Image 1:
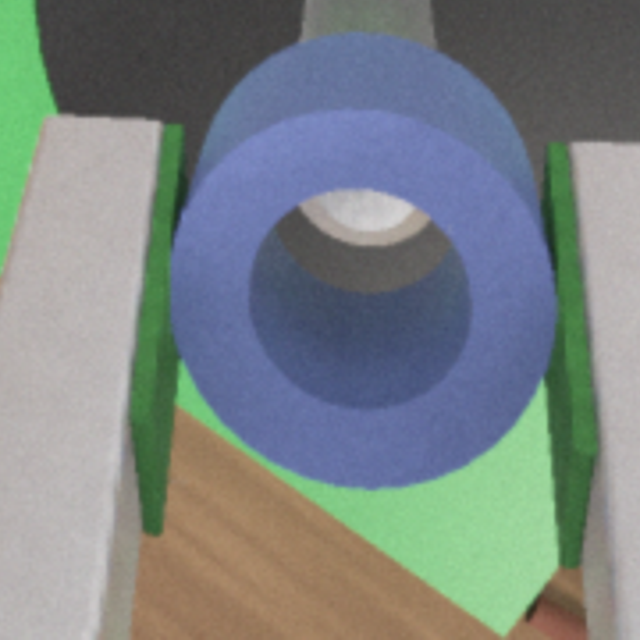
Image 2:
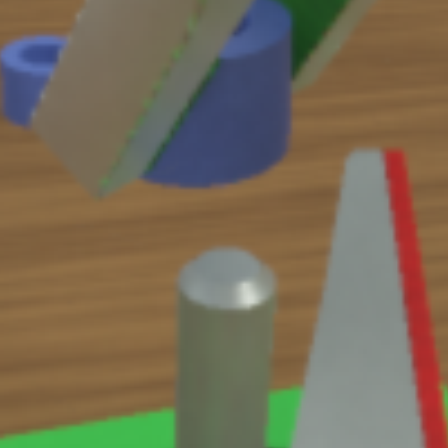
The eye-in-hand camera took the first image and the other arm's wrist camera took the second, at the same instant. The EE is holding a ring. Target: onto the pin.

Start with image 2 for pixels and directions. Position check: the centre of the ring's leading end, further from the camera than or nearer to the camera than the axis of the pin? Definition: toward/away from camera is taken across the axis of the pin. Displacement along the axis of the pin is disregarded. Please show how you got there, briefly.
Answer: Image 2: leading end at [197, 142], pin at [227, 266]
Image 1: leading end at [364, 197], pin at [367, 179]
Let g be the gap along the axis, d the offset away from image 2's camera, and s the offset to the right in image 2
s ≈ -4.1 mm
In image 2 it looks 14.1 mm out along the axis: 0.83 g + 0.55 d + 0.01 s = 14.1
In image 1 it looks 1.1 mm out along the axis: 0.38 g - 0.57 d + 0.72 s = 1.1
Solving: g = 15.1 mm, d = 2.9 mm
So: further

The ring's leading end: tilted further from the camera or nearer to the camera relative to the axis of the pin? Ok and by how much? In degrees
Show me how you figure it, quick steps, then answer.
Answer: If it were straight, the ring would be seen about 61° from end-on
It's seen about 62° from end-on
Its tail end leans 62 - 61 = 1° further from the camera, so its leading end points nearer to the camera
So: 1 degree nearer

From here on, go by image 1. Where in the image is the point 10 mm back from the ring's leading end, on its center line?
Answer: [361, 260]

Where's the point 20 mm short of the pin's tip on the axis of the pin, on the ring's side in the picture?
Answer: [367, 309]

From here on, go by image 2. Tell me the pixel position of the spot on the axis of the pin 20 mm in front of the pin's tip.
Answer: [233, 118]

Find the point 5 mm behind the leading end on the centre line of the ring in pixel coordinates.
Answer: [196, 104]

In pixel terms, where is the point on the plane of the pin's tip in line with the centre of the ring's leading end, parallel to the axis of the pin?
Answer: [194, 251]

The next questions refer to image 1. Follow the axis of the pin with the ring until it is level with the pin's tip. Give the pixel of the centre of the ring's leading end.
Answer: [364, 111]
